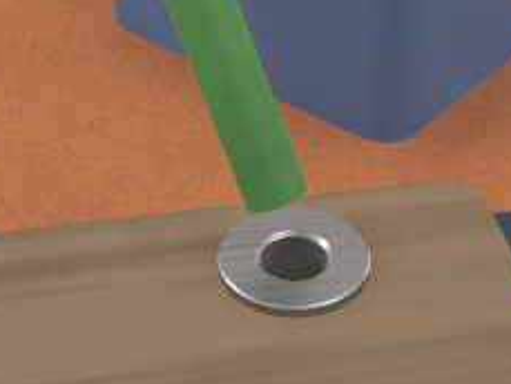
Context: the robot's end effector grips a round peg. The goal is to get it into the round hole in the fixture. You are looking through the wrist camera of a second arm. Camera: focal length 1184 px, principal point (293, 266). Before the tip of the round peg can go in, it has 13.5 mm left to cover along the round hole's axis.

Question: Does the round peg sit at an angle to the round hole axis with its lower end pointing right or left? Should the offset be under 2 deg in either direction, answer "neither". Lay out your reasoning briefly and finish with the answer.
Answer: Lower end at (277, 199)
30 mm back along its center line: (214, 35)
If it were straight, that would be at (277, 48)
The difference has a component of 64.8 px left
At about 6.23 px/mm, that's 64.8 / 6.23 = 10.4 mm
Its top leans asin(10.4 / 30) = 20° that way, so its lower end points right
Answer: Right
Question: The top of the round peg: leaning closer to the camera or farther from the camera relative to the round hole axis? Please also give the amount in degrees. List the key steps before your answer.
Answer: If it were straight, the round peg would be seen about 52° from end-on
It's seen about 74° from end-on
Its top leans 74 - 52 = 22° farther from the camera, so its lower end points closer to the camera
Answer: Farther, 22 deg
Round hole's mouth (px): (294, 254)
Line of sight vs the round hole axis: 49 deg
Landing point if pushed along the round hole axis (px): (277, 257)
